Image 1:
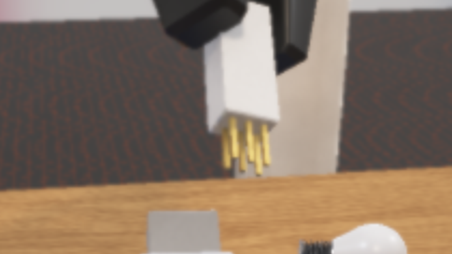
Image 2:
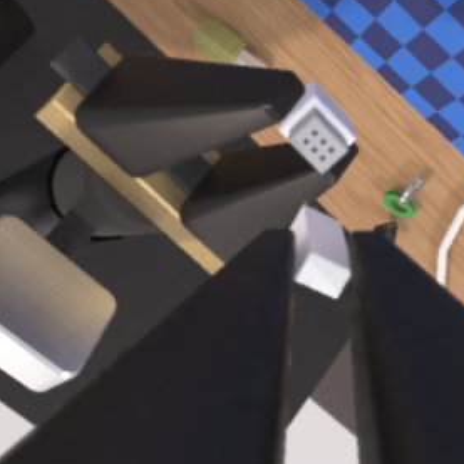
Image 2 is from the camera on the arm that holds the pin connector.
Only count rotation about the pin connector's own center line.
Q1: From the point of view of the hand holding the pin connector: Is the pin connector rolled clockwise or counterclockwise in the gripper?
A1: clockwise
